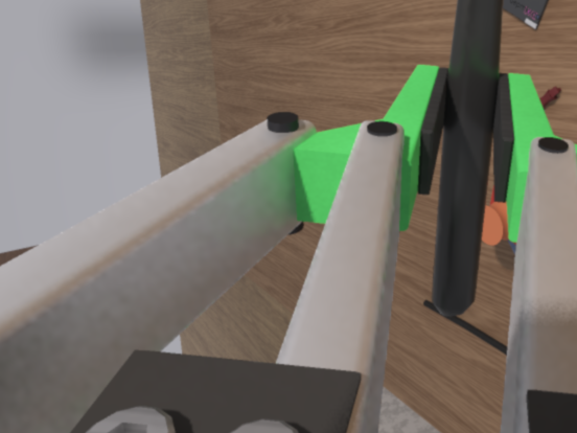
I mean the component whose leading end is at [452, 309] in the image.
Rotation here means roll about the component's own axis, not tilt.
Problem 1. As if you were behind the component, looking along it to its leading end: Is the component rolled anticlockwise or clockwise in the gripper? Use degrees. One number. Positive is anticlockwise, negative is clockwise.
17
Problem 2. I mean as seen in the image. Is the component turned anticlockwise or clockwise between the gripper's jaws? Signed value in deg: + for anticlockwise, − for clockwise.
17
